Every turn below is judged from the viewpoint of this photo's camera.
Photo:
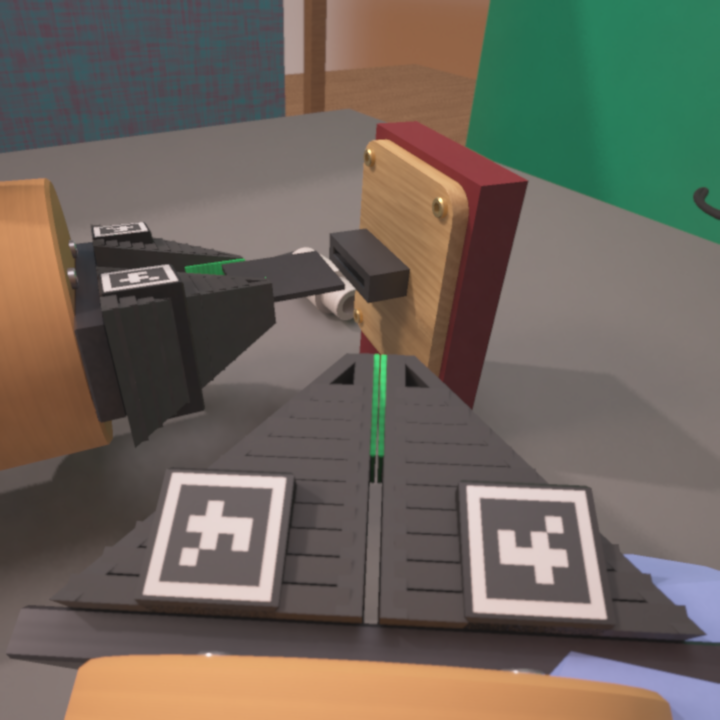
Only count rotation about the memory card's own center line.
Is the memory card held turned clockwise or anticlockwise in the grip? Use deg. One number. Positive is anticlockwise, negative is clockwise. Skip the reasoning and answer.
-13

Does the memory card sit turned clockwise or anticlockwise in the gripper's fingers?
Clockwise
